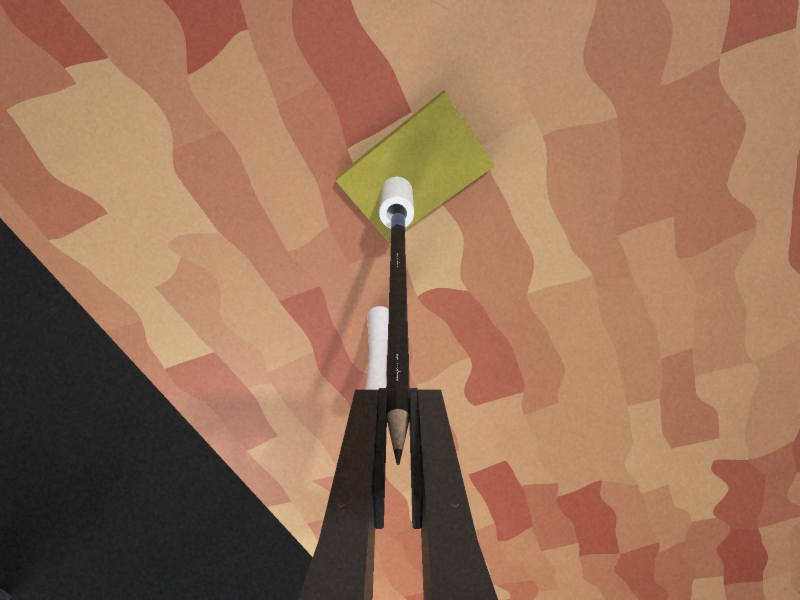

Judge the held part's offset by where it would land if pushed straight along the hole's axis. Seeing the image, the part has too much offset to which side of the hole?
The right

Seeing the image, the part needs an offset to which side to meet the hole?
The left
